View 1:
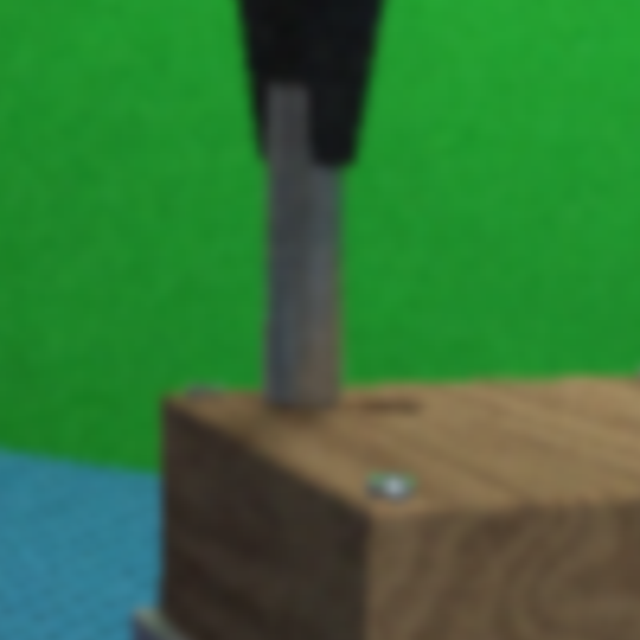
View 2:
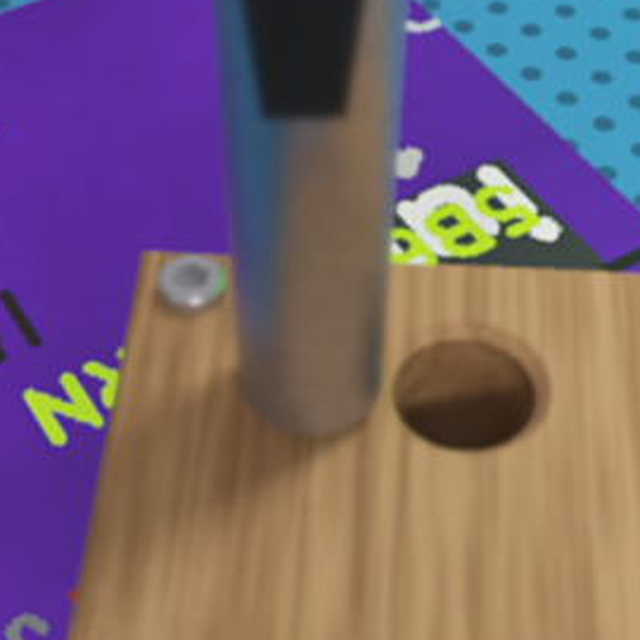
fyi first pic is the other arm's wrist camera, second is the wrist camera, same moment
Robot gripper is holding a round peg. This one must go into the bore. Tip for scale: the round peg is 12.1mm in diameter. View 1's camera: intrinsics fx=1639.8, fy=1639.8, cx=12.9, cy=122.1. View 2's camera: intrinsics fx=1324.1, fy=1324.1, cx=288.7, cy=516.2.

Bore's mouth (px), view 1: (377, 403)
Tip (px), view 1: (302, 403)
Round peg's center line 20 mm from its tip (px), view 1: (305, 272)
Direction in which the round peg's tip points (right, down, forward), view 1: [-0.01, 1.00, 0.02]
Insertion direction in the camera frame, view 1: [-0.01, 1.00, 0.02]
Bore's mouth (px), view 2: (465, 384)
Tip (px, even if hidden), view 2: (311, 384)
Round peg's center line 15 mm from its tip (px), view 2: (310, 257)
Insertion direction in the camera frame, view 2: [0.02, 0.56, 0.83]
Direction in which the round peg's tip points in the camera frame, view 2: [0.02, 0.56, 0.83]
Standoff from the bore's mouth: 0.1 cm
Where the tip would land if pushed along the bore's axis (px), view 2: (311, 389)
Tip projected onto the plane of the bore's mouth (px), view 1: (302, 408)

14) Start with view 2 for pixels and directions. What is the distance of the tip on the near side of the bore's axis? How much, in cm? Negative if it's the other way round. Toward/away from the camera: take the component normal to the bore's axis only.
0.2

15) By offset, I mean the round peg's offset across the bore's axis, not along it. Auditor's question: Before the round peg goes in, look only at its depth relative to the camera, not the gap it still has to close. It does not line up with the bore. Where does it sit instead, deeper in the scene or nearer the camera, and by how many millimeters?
Nearer the camera, 2 mm

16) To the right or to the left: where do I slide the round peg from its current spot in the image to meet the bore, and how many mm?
To the right, 13 mm

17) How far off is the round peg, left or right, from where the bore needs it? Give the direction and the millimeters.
13 mm left
